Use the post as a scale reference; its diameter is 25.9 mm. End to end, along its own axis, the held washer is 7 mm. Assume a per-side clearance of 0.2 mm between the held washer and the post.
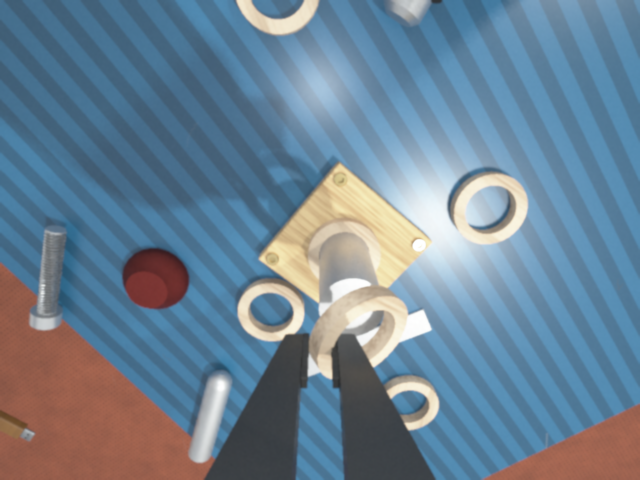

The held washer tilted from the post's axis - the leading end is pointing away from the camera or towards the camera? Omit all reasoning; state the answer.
Towards
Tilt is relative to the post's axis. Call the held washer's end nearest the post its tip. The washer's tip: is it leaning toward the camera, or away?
toward
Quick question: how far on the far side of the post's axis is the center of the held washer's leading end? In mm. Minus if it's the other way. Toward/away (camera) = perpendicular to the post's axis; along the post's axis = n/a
0
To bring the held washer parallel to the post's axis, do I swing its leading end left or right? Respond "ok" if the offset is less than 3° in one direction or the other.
Right
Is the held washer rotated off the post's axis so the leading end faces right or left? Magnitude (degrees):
26.0° left
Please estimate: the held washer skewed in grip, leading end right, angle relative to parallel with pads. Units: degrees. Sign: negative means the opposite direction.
-28.5
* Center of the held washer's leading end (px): [354, 327]
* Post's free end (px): [351, 308]
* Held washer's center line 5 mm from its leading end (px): [361, 336]
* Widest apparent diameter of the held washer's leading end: 104 px
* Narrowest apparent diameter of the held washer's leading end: 60 px
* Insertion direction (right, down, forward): [0.00, -0.35, 0.94]
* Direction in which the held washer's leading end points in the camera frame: [-0.48, -0.50, 0.72]
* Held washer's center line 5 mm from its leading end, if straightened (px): [355, 334]
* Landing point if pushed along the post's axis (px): [351, 308]
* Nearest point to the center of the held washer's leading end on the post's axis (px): [354, 327]
